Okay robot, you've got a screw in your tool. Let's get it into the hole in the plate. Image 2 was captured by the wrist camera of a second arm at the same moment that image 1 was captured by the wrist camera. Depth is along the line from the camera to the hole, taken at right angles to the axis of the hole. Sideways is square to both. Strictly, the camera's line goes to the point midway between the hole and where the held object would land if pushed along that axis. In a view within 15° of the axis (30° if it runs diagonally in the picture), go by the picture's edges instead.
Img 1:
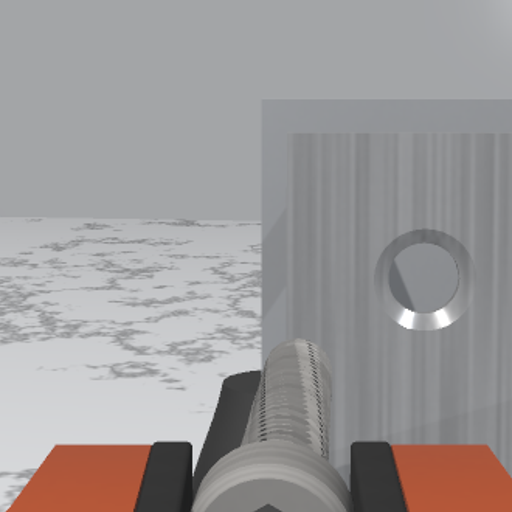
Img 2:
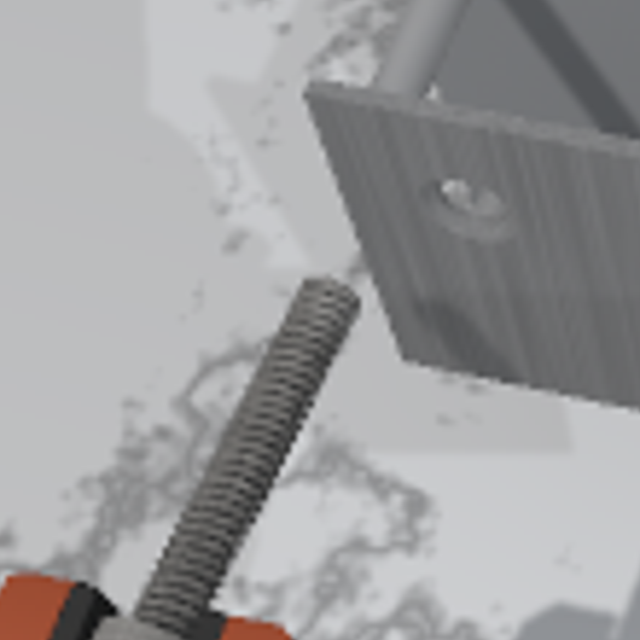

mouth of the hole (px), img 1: x=425, y=279
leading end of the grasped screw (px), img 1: x=297, y=370
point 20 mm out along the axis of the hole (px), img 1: x=455, y=321
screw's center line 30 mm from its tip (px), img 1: x=279, y=483
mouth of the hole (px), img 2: x=469, y=210
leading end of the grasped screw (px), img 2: x=333, y=292
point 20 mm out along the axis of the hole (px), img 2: x=391, y=396
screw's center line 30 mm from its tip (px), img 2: x=188, y=576
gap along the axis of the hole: 7 mm
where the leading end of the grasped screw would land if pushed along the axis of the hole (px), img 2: x=362, y=228
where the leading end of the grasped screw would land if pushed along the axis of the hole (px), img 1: x=297, y=352

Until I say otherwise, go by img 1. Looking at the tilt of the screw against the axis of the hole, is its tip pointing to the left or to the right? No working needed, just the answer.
right

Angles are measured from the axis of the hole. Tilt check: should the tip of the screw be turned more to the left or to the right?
left

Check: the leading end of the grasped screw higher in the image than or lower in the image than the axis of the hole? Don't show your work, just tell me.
lower

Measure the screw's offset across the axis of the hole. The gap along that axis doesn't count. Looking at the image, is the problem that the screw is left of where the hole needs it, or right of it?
It's left of it.

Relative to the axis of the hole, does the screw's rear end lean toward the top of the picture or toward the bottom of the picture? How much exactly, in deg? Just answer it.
0°

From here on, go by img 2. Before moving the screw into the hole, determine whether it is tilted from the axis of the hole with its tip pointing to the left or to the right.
right

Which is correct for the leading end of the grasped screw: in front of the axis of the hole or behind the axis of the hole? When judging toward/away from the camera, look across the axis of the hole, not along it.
behind

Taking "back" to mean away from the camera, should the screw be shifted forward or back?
forward
